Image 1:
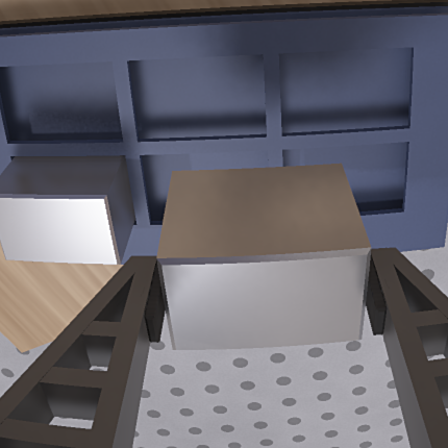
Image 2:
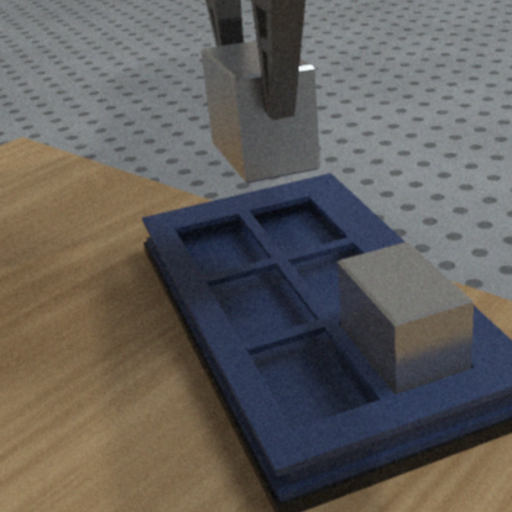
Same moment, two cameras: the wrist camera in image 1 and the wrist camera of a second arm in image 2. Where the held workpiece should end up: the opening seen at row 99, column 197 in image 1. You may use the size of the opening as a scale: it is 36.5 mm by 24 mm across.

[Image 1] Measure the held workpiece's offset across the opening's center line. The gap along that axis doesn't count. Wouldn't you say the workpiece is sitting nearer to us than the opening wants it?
No
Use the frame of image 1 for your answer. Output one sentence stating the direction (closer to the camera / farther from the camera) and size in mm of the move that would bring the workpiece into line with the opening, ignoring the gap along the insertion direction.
Move it 8.5 mm closer to the camera.
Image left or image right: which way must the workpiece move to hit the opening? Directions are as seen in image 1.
Image left
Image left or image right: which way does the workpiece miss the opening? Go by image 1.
Image right
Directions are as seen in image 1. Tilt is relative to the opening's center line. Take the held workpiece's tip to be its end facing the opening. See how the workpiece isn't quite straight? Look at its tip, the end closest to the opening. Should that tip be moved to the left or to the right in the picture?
Right
